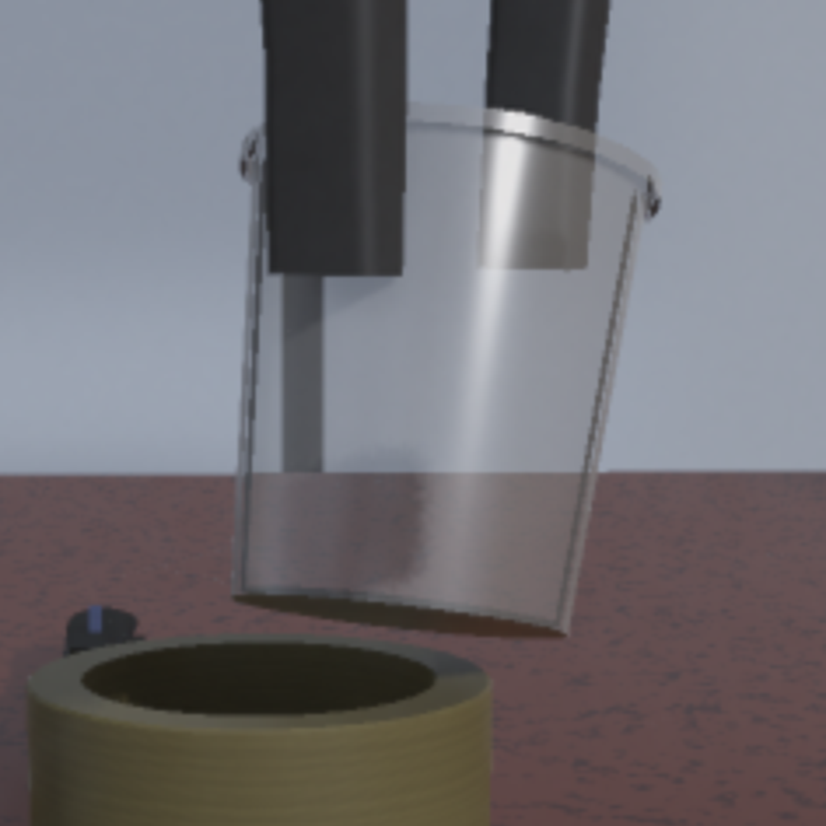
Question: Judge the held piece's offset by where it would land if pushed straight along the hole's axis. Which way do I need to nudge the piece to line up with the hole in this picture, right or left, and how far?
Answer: Left, 16.2 mm
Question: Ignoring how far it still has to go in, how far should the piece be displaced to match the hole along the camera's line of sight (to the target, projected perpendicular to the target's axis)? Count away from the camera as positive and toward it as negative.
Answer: +7.3 mm
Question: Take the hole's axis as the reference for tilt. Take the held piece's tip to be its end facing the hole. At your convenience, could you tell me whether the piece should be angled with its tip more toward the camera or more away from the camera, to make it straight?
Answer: Away
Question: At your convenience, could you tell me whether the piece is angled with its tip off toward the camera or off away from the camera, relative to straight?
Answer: Toward
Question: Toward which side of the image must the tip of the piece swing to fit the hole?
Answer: Right
